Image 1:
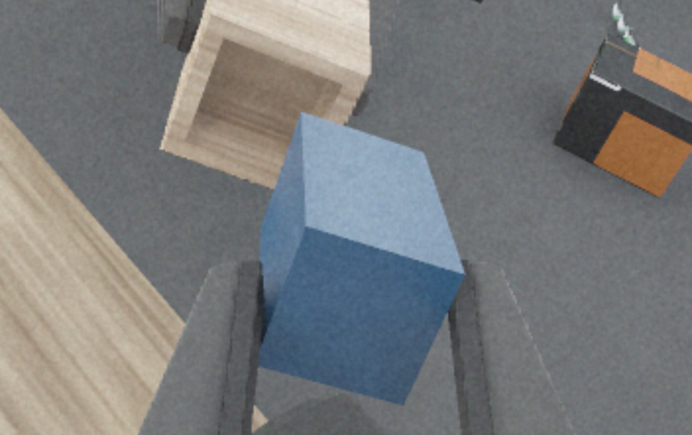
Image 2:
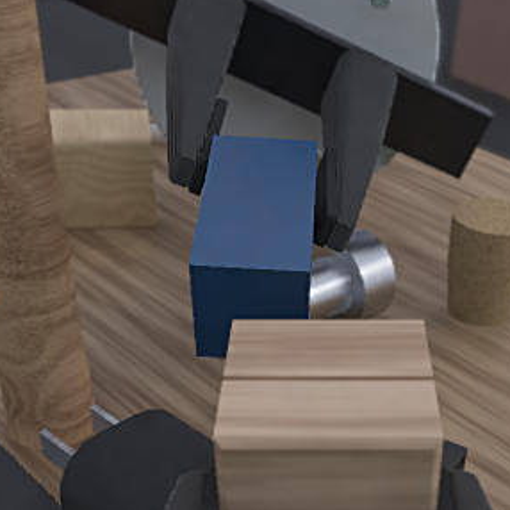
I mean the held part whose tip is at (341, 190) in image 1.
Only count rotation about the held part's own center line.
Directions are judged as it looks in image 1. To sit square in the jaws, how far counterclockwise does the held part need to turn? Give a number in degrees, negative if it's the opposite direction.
20
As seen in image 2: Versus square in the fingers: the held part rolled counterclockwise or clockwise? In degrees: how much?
20° counterclockwise
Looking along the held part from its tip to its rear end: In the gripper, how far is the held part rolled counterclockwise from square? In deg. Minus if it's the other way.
20
